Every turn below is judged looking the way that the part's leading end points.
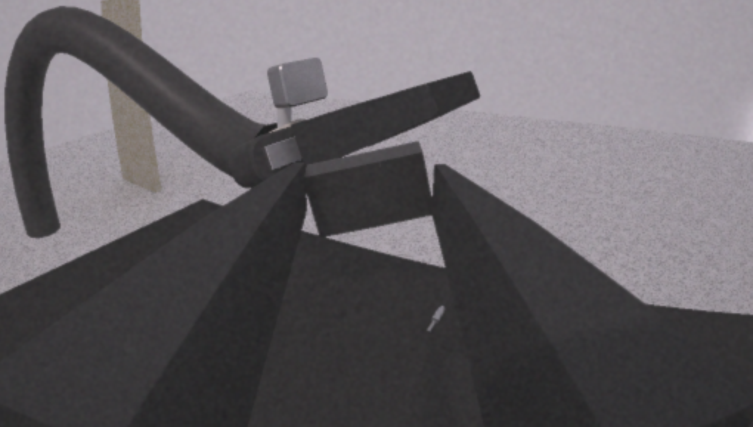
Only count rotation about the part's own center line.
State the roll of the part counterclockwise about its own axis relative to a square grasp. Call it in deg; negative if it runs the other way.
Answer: 13
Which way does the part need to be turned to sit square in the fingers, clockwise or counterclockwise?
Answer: Clockwise
